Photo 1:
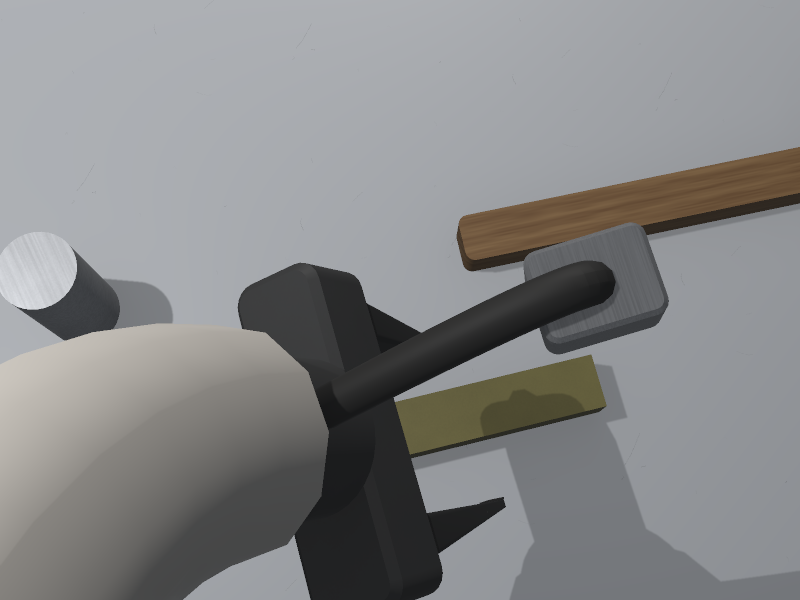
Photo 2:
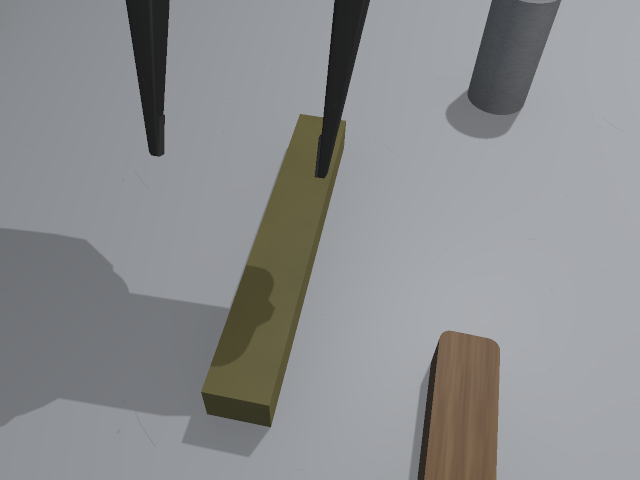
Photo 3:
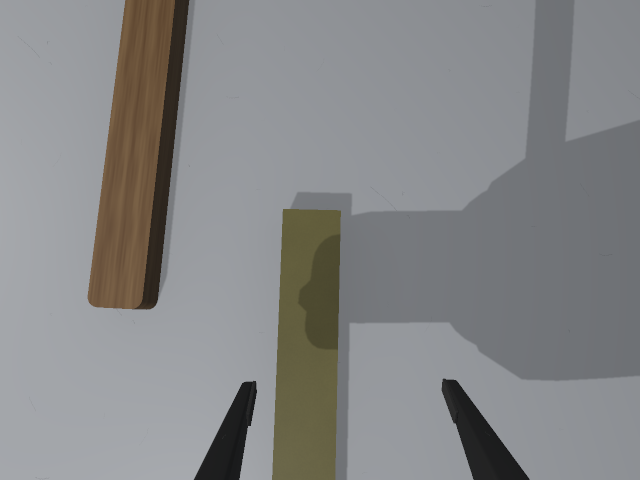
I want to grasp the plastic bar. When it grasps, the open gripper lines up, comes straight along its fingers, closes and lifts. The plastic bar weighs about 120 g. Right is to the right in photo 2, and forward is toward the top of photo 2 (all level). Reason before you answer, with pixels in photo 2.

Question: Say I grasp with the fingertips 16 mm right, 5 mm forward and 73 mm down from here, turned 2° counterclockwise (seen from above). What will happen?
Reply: Open fingertips: (215, 253) and (341, 268)
Their height above the table: 9 mm
Way in: clear.
The fingers overlap it by 18 mm from their tips.
Width at the pads: 31 mm
Once gripped, the pads press on it head-on.
Weight: about 120 g
Center of mass: (287, 243)
The pads can hold that.
Answer: It's held firmly, and lifts cleanly.
